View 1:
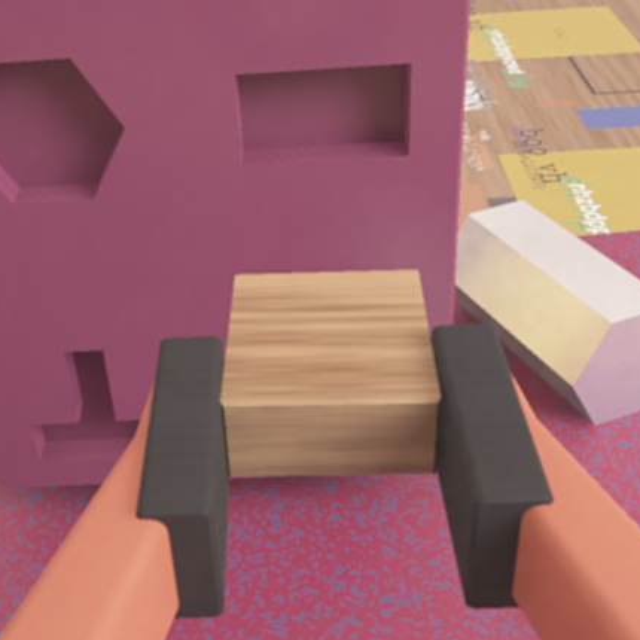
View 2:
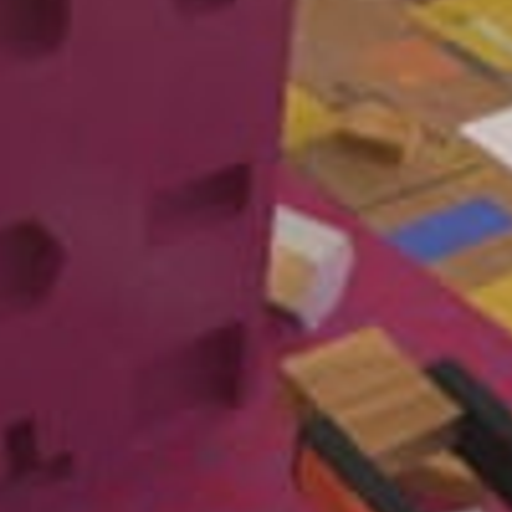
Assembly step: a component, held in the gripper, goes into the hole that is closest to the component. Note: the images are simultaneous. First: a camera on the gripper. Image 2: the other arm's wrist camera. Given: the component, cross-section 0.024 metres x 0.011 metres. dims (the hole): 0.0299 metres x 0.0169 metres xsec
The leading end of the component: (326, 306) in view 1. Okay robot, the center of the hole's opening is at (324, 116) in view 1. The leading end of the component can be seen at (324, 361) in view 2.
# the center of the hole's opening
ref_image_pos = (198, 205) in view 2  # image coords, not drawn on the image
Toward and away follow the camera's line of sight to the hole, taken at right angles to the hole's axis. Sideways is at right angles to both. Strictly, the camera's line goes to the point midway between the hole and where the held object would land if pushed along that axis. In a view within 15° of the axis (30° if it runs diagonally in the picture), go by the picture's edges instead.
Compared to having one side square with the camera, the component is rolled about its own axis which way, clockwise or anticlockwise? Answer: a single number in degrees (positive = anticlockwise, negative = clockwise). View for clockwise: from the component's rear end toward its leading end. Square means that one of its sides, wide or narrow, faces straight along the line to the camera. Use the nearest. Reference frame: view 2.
-35

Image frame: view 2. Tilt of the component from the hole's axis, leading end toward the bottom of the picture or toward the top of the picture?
up

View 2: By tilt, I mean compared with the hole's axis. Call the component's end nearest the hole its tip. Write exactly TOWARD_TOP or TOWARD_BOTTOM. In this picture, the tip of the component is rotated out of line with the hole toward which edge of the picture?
TOWARD_TOP

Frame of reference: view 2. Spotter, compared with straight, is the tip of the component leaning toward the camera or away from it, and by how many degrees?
Away from the camera, 2°

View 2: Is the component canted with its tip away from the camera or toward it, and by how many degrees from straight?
Tip away from the camera, 2°
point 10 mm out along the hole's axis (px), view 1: (327, 139)
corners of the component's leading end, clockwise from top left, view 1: (238, 276), (414, 271), (412, 335), (243, 339)
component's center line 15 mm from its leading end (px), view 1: (328, 371)
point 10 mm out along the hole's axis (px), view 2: (222, 228)
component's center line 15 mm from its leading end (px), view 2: (368, 408)
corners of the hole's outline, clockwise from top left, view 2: (145, 196), (252, 158), (247, 214), (144, 253)
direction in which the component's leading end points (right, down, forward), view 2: [-0.50, -0.53, 0.68]
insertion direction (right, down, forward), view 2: [-0.53, -0.53, 0.66]
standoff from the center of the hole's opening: 53 mm
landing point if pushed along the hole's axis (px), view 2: (188, 227)
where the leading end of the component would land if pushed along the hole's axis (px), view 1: (310, 146)
